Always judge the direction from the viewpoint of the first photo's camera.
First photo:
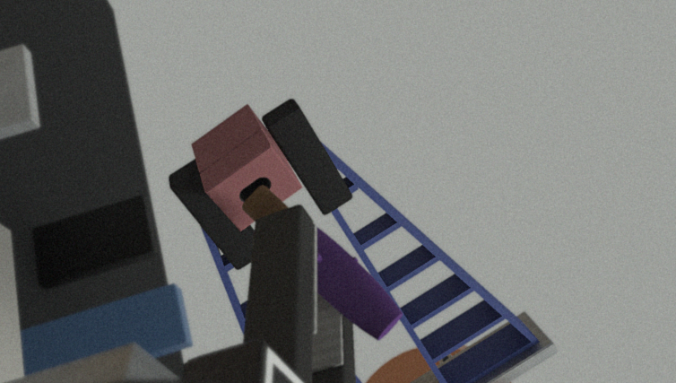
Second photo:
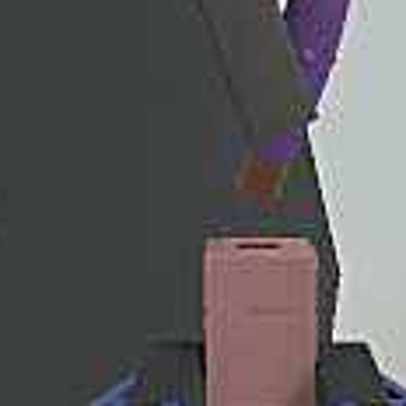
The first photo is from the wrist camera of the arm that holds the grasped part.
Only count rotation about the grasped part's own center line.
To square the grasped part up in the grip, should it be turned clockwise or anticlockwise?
Clockwise
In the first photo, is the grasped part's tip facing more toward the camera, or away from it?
Away
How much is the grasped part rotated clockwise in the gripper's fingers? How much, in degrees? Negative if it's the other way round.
-8.1
